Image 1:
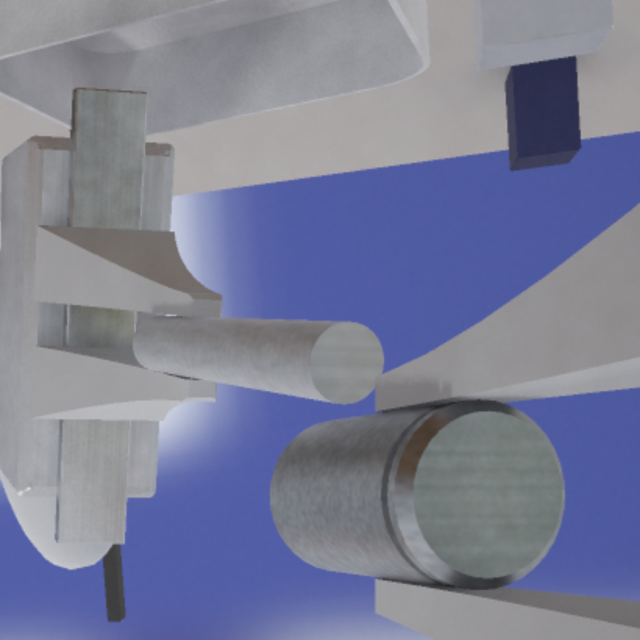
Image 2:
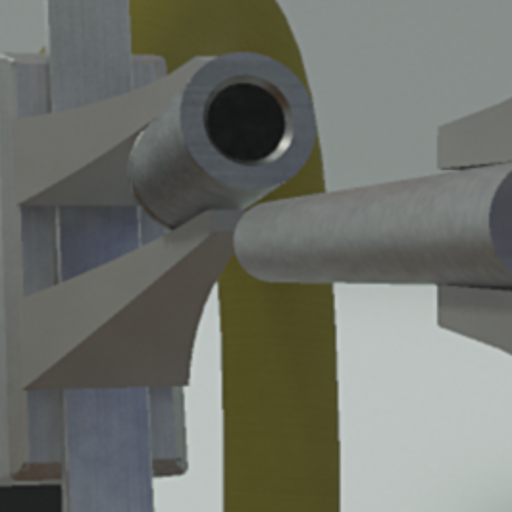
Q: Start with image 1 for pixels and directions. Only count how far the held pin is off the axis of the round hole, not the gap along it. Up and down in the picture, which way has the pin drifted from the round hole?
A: Up
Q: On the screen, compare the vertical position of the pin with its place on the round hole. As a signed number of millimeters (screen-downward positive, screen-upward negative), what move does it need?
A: +17.3 mm
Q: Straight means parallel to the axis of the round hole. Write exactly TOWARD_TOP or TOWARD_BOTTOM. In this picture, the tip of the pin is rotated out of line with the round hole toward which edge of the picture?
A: TOWARD_BOTTOM
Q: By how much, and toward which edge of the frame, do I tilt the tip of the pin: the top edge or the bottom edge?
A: 10° toward the top edge
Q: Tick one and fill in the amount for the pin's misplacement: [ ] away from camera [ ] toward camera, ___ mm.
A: Away from camera, 4.0 mm
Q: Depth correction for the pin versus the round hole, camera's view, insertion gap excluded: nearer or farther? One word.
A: nearer
